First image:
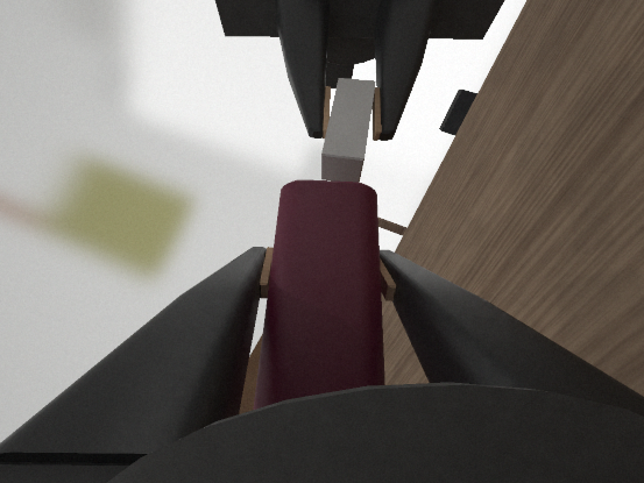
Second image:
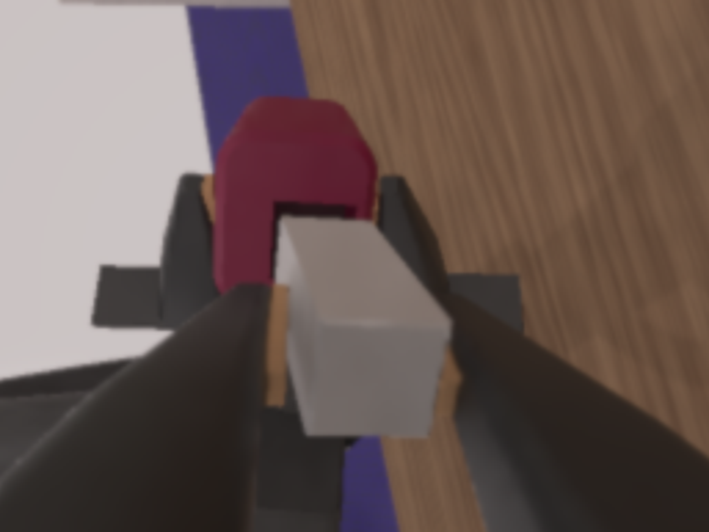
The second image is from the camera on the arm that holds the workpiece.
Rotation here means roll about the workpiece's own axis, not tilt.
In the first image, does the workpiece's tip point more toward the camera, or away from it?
toward
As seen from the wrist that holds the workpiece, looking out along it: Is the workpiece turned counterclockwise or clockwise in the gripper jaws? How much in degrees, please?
clockwise, 2°
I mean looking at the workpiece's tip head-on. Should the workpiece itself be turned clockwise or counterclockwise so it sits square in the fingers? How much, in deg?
clockwise, 2°
